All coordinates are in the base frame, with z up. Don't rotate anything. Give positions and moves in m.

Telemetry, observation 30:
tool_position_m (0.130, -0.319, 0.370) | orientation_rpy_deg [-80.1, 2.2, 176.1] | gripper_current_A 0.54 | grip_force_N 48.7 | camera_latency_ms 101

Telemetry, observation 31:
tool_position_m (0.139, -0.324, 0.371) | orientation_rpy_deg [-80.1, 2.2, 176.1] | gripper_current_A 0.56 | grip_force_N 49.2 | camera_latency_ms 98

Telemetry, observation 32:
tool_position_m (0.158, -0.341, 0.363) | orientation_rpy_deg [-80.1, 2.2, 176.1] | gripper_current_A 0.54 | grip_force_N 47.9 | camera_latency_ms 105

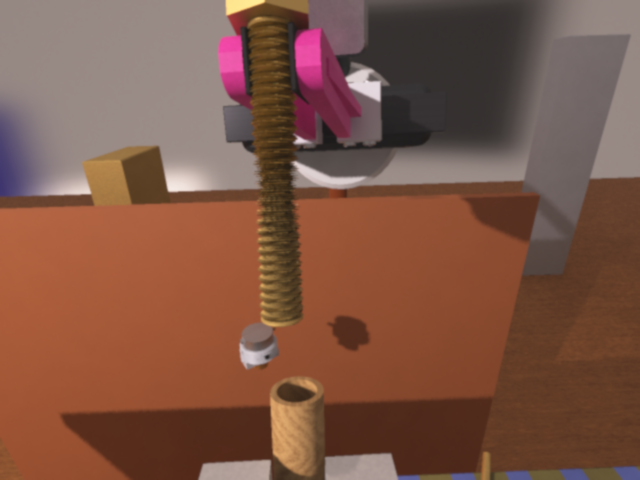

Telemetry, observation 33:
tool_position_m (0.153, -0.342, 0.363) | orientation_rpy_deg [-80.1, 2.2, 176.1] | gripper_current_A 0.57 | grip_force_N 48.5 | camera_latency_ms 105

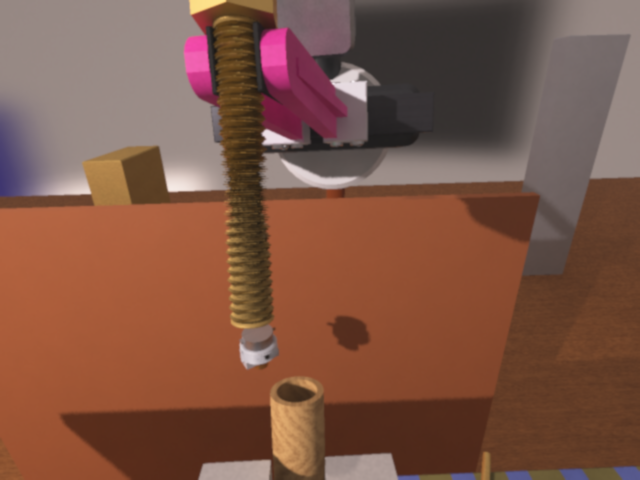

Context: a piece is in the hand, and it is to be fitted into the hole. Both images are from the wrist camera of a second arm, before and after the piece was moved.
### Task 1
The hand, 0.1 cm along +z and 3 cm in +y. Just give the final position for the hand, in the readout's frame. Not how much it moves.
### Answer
(0.153, -0.312, 0.364)
